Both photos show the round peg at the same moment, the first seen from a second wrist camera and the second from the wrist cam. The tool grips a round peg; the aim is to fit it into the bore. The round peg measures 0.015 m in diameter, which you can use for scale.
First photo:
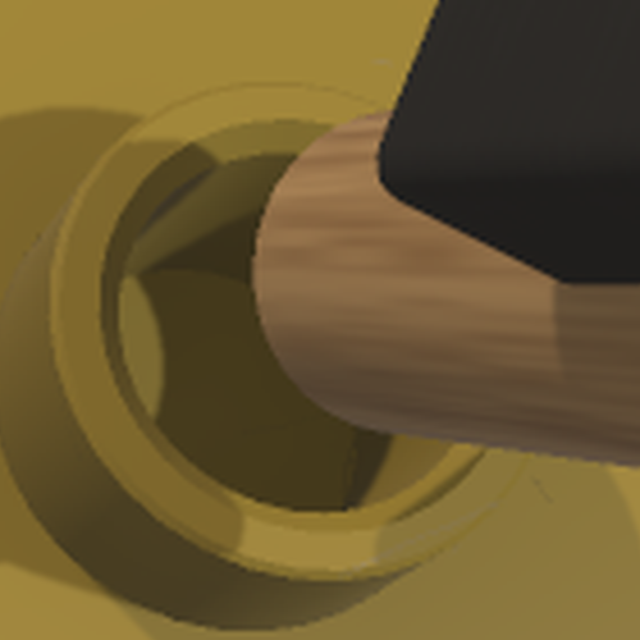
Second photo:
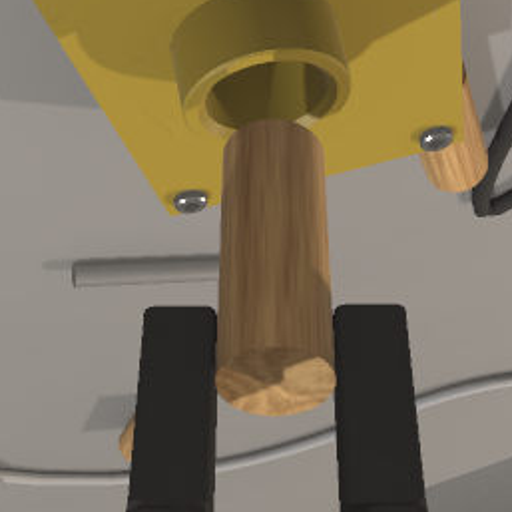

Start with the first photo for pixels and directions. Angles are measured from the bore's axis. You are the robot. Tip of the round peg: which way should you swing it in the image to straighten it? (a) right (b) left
a
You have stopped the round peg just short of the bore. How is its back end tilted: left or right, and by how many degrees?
Right, 7°
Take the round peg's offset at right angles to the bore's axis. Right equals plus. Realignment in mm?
-0.9 mm
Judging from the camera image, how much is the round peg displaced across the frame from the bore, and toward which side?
0.9 mm toward the right
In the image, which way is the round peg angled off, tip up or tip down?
Tip up
